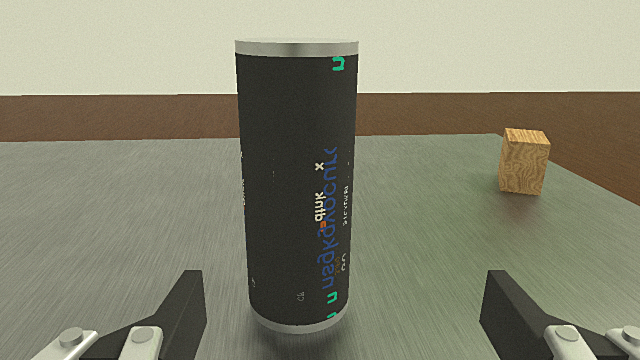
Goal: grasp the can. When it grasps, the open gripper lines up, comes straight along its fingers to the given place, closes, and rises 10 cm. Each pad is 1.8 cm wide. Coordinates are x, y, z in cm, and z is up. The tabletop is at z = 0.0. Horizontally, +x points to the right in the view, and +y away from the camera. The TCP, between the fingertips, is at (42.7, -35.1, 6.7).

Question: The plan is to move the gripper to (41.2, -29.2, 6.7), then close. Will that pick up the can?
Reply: No

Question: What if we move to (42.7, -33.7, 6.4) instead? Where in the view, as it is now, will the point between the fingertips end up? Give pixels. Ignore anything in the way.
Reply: (342, 277)
